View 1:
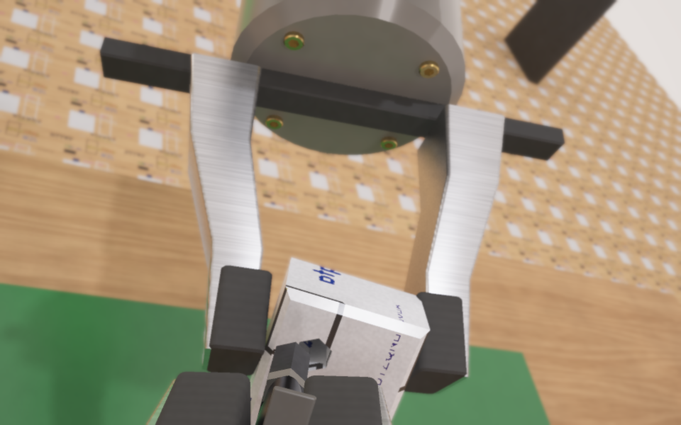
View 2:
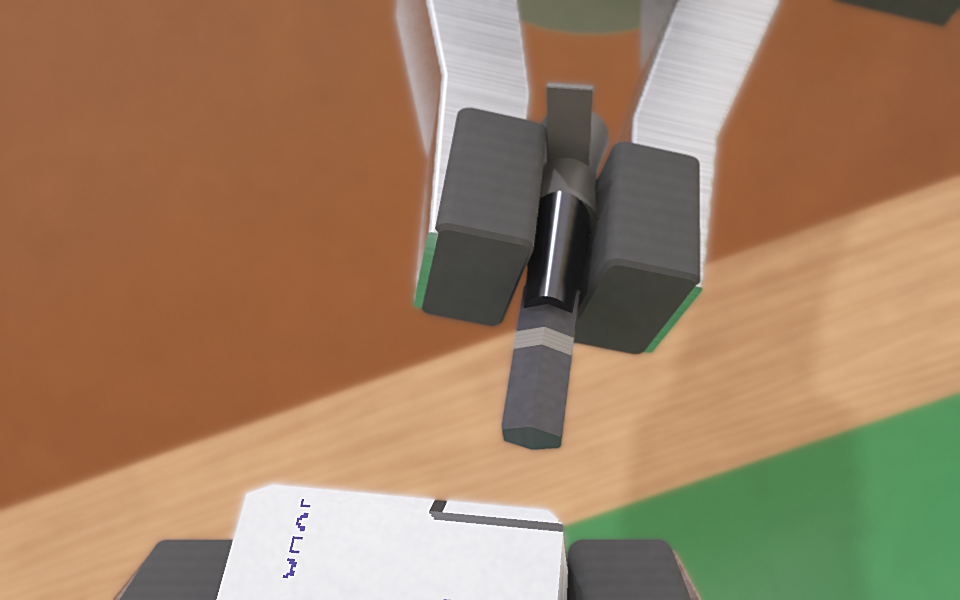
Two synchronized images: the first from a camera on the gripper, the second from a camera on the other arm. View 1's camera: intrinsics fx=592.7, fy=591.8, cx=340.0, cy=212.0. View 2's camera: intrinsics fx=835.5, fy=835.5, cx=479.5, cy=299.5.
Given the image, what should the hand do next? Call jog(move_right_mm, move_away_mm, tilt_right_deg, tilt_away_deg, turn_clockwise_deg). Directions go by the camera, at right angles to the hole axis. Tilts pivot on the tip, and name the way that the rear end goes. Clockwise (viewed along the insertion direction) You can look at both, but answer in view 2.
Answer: jog(-4.2, 3.9, -2, 1, 3)
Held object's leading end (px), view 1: [291, 358]
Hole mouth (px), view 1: [313, 354]
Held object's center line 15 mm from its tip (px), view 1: [280, 410]
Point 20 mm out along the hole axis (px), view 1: [307, 422]
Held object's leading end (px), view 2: [531, 439]
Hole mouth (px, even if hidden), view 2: [477, 532]
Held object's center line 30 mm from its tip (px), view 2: [564, 197]
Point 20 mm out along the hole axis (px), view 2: [501, 352]
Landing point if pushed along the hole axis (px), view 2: [521, 527]
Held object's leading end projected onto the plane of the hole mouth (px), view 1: [294, 332]
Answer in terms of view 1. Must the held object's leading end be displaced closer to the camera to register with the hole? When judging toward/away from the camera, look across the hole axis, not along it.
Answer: No
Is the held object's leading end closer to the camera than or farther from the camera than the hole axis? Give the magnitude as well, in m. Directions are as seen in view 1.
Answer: Closer, 0.0043 m
